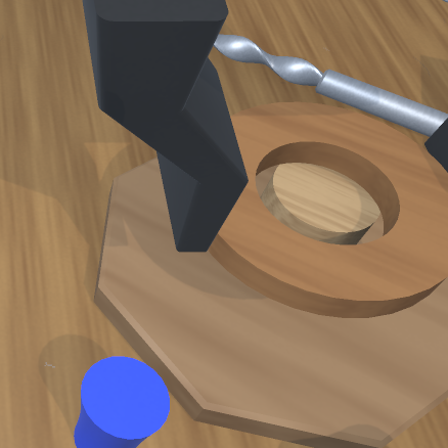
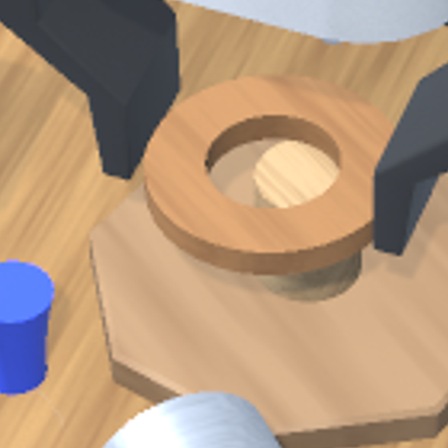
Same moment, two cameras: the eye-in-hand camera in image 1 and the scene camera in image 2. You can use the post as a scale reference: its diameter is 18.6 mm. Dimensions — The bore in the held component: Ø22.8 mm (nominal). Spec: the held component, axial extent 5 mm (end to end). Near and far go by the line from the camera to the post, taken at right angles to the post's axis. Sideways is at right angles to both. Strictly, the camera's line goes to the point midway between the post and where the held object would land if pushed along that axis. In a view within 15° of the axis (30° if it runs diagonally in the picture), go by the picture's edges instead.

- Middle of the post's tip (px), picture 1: (326, 191)
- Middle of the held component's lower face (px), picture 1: (313, 210)
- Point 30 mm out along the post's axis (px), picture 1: (419, 54)
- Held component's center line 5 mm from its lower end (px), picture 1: (324, 192)
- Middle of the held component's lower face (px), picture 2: (274, 185)
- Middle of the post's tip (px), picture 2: (309, 175)
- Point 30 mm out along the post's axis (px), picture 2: (312, 43)
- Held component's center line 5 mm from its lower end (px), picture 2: (273, 163)
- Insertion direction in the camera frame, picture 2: [-0.03, 0.78, 0.63]
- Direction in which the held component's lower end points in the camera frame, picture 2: [0.01, 0.79, 0.62]
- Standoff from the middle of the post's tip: 0.9 mm
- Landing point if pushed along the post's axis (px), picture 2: (274, 188)
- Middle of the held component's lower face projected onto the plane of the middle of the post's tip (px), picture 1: (310, 214)
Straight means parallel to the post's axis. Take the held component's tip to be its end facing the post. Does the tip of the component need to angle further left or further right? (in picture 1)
Further left
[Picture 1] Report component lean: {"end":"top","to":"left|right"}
{"end":"top","to":"left"}
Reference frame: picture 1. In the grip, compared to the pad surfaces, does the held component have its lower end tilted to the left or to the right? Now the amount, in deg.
Right, 1.9°
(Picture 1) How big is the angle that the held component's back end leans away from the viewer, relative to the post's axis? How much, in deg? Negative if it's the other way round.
-1.4
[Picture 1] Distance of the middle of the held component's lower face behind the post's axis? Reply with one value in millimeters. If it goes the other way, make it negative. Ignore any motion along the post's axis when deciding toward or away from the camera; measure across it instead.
-6.8
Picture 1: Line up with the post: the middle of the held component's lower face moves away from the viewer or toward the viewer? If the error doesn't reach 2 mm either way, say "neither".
Away
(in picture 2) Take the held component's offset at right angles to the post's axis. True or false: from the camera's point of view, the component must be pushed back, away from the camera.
True
